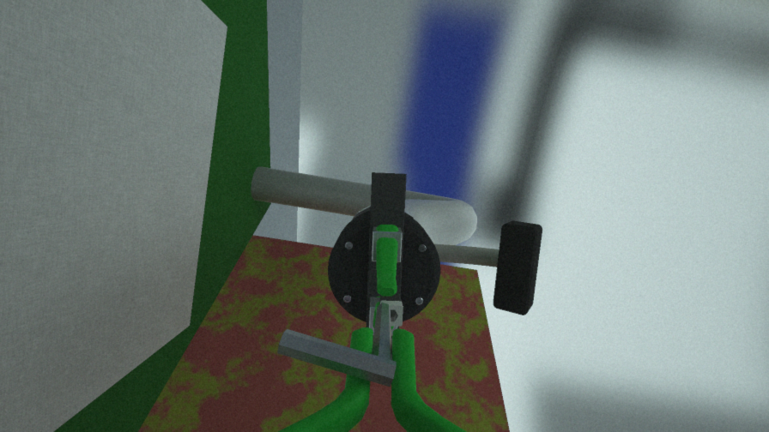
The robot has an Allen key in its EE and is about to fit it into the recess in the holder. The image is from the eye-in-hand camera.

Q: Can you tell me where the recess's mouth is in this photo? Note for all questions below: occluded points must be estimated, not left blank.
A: (391, 315)
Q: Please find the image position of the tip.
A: (383, 308)
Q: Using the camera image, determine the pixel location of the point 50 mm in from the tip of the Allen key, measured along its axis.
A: (382, 345)
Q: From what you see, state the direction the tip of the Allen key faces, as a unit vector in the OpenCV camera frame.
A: [0.00, 0.06, 1.00]
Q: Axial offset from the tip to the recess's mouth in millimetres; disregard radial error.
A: 8 mm
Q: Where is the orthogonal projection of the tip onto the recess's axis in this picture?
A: (392, 321)
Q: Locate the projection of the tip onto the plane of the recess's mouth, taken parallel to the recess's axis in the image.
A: (383, 303)
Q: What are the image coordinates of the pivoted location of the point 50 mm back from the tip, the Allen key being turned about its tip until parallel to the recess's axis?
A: (387, 358)
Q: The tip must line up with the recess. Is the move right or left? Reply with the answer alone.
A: Right
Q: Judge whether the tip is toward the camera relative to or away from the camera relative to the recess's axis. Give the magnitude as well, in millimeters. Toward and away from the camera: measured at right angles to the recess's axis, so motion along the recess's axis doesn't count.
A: Toward, 6 mm
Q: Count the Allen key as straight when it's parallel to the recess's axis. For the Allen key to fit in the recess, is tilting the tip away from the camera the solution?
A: No
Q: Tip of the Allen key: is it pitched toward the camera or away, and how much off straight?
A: Away, 5°
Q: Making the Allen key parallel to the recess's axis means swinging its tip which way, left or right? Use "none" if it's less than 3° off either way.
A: none
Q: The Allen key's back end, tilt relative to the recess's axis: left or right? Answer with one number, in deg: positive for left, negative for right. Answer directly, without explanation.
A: +1
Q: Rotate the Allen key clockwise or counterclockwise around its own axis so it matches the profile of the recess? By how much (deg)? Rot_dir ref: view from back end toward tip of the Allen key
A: Counterclockwise, 14°
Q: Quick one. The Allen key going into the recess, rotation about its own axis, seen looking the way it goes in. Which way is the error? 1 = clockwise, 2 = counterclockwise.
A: 1
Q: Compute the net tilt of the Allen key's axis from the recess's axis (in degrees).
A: 5°
